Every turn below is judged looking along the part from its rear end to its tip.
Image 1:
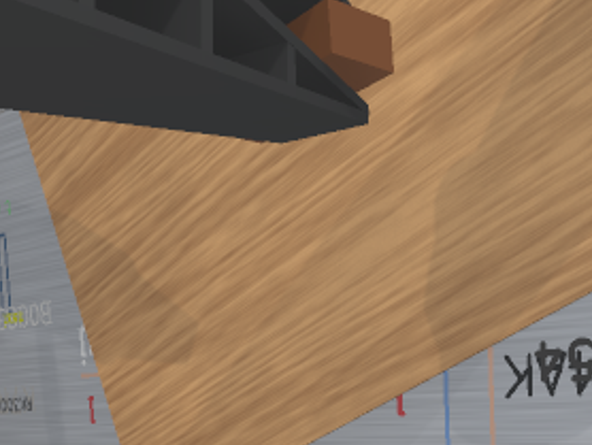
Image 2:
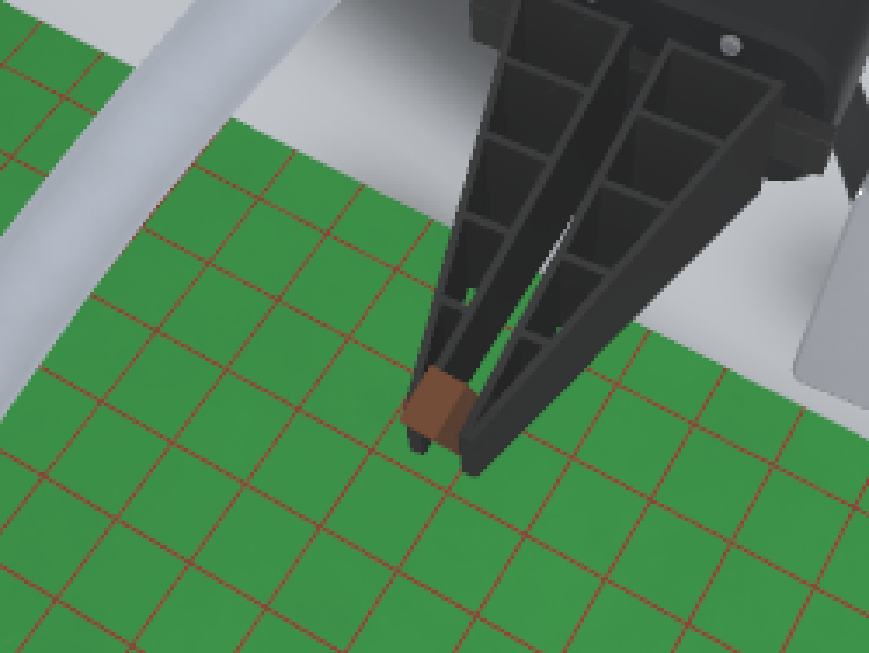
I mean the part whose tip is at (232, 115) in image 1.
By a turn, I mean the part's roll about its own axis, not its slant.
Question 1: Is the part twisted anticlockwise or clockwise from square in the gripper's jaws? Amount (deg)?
Anticlockwise, 5°

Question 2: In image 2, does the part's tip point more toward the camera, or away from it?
Toward
